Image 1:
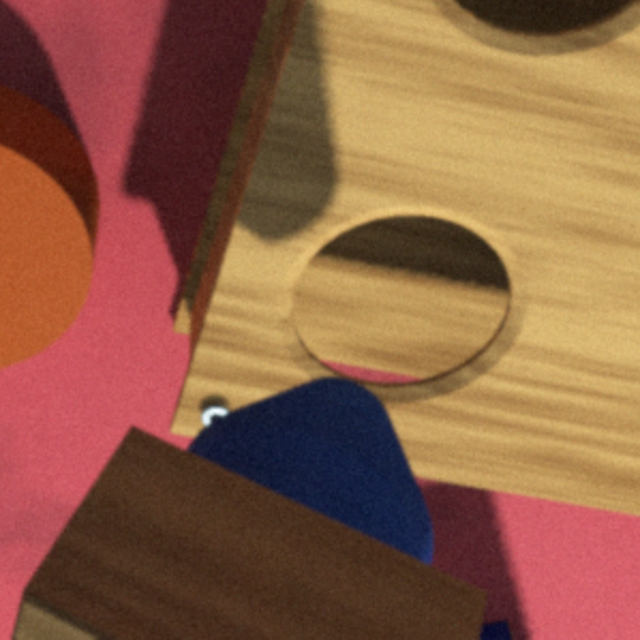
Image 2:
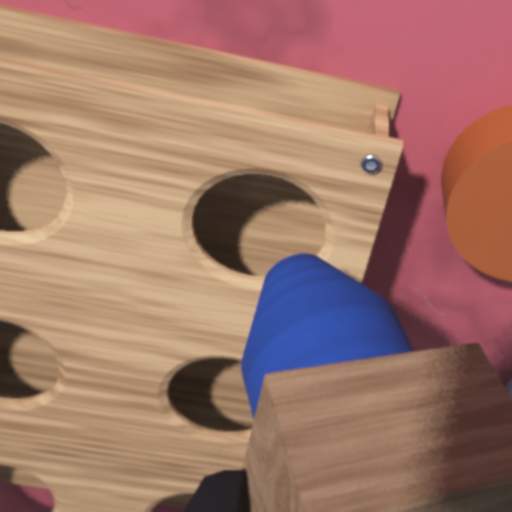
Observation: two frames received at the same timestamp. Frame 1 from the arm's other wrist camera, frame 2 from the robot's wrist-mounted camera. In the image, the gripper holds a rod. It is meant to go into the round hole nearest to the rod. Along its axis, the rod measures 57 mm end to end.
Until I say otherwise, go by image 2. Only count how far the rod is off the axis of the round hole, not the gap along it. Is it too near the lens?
Yes

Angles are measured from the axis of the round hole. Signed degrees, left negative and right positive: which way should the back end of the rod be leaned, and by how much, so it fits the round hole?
-21°

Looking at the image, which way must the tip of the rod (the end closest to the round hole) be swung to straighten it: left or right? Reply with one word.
right

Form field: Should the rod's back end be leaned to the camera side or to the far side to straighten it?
The back end should be leaned 2° to the camera side.

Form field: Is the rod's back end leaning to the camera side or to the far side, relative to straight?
The back end leans 2° to the far side.

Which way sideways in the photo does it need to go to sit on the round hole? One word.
left

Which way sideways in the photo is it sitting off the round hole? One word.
right
